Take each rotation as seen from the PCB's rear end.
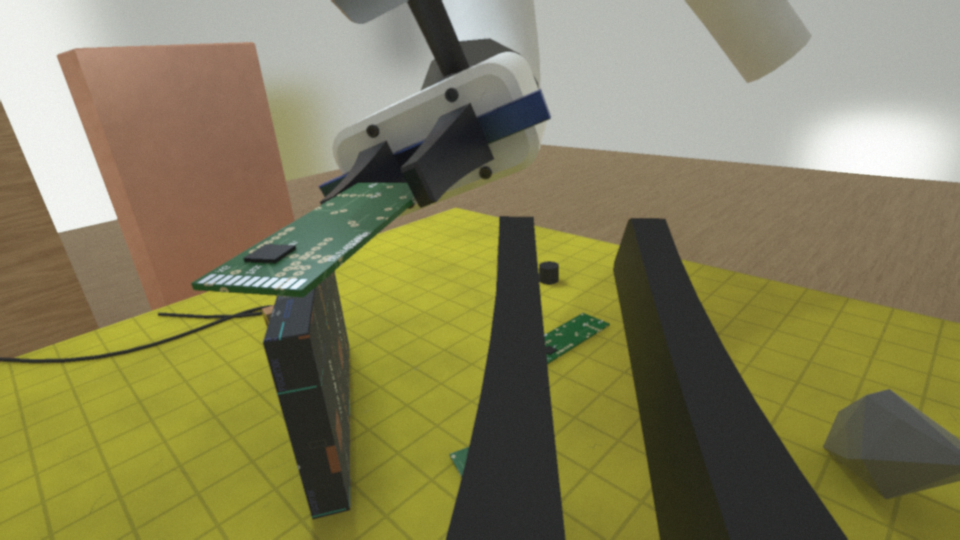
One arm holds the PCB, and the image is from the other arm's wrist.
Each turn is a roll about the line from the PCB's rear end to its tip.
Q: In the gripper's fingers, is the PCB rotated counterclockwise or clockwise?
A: Counterclockwise
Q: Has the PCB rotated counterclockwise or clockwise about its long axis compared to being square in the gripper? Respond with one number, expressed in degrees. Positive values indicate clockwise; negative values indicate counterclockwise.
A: -20
